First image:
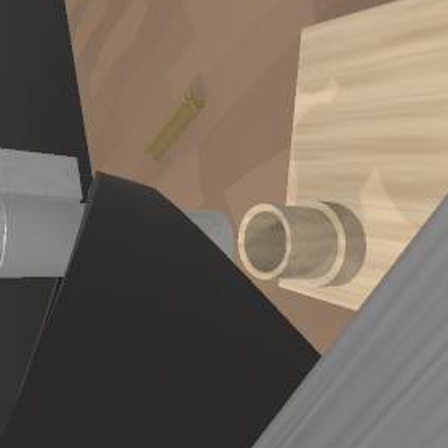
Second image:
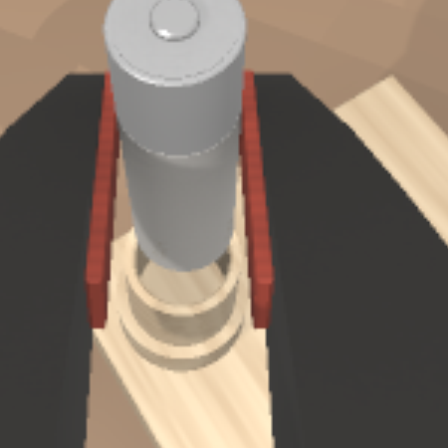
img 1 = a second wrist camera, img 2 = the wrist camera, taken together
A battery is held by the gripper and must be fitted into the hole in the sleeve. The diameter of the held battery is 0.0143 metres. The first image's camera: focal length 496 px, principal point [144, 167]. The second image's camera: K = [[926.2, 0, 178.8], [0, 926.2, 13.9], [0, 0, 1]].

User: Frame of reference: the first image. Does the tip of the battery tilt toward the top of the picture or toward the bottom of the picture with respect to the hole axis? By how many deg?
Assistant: up, 0.8°

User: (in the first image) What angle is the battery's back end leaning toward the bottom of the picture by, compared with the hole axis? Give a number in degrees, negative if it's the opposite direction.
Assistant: 0.8

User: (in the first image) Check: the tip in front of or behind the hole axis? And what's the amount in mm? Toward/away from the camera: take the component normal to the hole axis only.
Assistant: in front, 1.0 mm

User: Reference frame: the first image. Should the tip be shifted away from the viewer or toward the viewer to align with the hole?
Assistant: away

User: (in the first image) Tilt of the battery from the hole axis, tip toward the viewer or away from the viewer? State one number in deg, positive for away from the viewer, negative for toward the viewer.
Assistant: -1.1
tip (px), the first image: [215, 241]
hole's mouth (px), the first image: [262, 241]
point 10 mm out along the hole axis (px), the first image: [231, 239]
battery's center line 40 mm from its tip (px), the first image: [47, 238]
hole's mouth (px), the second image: [182, 256]
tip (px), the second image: [184, 224]
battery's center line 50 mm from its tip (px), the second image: [174, 22]
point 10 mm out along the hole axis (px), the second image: [182, 231]
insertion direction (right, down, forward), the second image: [0.00, 0.58, 0.81]
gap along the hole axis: 15.6 mm
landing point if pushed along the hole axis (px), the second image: [183, 263]
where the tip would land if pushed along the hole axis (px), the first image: [265, 243]

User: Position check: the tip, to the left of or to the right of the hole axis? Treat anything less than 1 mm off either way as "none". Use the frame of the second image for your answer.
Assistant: none

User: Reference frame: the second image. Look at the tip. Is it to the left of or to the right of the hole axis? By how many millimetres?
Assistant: right, 0.2 mm
